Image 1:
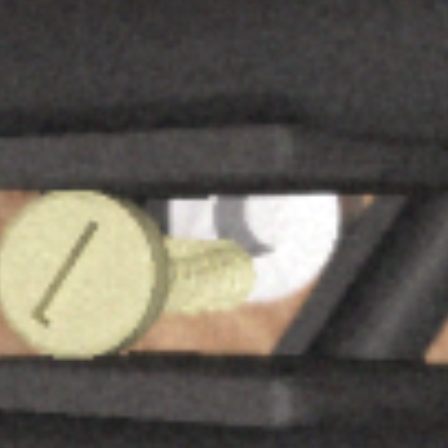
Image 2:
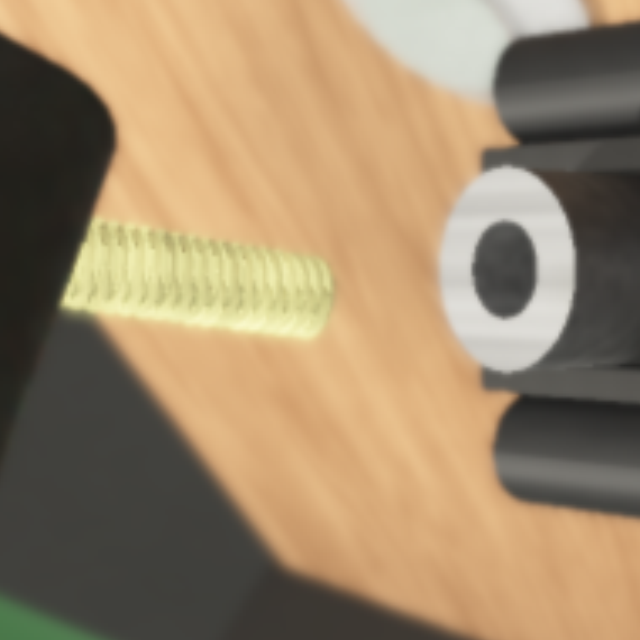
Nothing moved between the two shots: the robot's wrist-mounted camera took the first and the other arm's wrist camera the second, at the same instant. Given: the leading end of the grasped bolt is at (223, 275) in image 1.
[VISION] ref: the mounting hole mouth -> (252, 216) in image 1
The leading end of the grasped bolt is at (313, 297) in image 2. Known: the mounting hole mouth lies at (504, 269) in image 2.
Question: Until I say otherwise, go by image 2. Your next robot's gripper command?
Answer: Tilt the grasped bolt's rear end 8 degrees down in the image, pivoting on its tip. Move the grasped bolt 1.3 mm up in the image and 2.8 mm closer to the camera. Then guide it straight in.
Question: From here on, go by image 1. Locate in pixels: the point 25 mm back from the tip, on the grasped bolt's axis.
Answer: (71, 273)
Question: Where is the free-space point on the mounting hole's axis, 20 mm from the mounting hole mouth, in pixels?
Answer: (202, 226)
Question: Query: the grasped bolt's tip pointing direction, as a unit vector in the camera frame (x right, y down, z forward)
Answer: [0.30, 0.00, 0.95]
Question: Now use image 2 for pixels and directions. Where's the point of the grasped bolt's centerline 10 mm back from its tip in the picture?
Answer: (110, 267)
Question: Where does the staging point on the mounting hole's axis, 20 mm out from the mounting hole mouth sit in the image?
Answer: (128, 269)
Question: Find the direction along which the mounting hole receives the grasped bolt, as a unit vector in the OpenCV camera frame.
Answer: [0.68, 0.00, 0.73]
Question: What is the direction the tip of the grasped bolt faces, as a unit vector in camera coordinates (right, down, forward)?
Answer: [0.69, 0.14, 0.71]
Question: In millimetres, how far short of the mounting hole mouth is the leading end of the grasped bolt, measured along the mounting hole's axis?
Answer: 9.3 mm
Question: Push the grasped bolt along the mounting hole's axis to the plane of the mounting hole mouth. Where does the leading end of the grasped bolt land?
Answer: (468, 295)
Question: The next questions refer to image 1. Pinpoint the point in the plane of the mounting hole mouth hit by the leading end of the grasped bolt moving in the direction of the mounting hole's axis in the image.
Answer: (245, 267)
